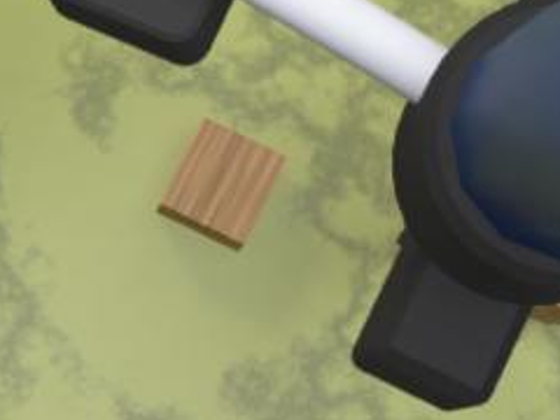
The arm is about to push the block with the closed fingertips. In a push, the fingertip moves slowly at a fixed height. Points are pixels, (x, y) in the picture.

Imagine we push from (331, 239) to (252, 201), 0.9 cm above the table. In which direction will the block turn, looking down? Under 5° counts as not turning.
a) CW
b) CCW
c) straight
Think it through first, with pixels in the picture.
In the picture, it goes mostly left.
The center of mass is at (220, 184).
The push's line passes through the center of mass.
Pushing left, through the center of mass, slides it with almost no turn.
Answer: c
